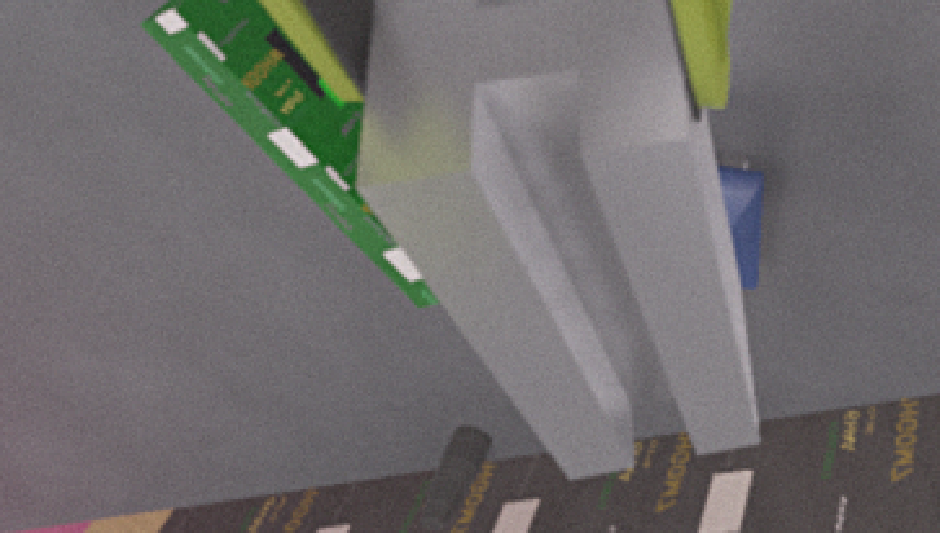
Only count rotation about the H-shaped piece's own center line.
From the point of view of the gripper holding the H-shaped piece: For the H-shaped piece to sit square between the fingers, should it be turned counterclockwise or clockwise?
Clockwise
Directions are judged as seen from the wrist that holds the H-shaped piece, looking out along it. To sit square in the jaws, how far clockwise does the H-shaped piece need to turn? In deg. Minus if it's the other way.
12
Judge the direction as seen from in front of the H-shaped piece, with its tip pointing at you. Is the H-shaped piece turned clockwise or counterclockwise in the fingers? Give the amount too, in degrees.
Clockwise, 12 degrees
